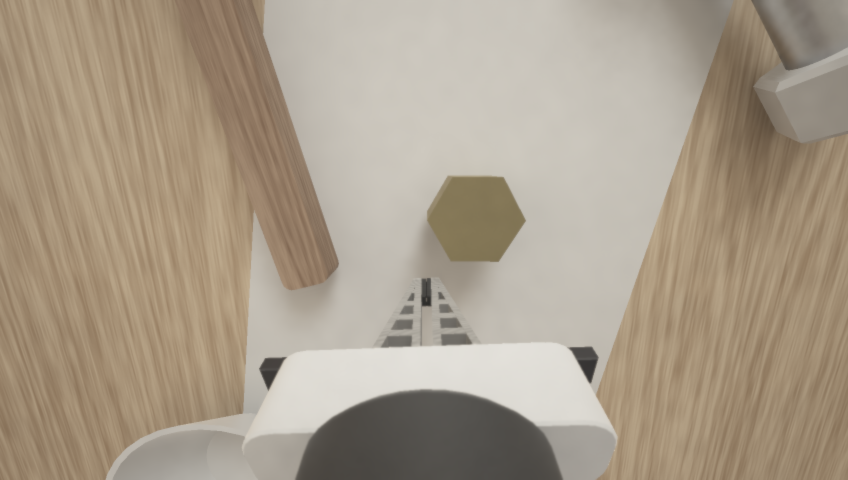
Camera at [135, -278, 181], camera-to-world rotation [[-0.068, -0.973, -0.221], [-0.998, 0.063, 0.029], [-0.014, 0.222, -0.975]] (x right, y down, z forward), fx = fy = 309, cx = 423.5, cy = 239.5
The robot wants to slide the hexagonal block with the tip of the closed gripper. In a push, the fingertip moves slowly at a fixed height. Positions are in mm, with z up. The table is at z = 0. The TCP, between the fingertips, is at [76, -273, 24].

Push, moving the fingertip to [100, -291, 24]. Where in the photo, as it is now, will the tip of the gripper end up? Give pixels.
[458, 238]

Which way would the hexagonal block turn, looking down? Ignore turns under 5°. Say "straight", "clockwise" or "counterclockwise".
straight
